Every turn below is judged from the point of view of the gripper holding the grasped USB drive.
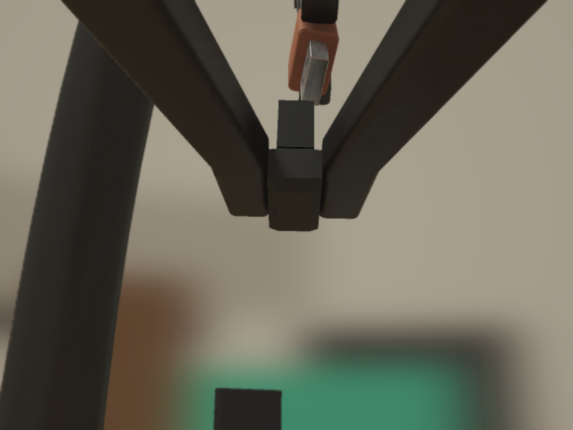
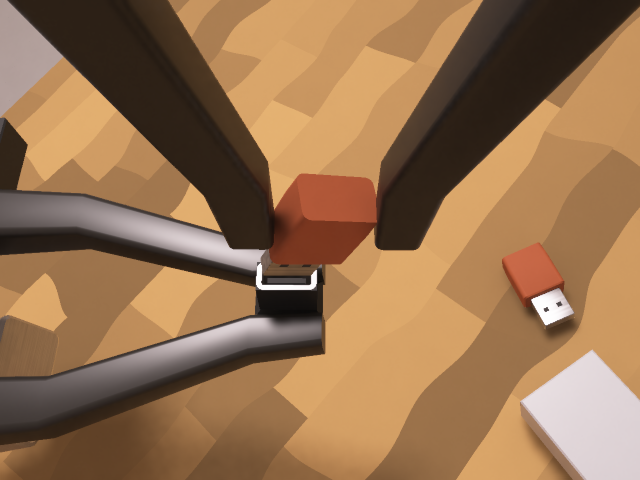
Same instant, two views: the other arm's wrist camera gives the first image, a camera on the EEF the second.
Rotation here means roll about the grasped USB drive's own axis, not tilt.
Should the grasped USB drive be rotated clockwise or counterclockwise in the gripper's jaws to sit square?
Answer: Clockwise
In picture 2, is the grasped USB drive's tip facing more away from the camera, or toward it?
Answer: Away
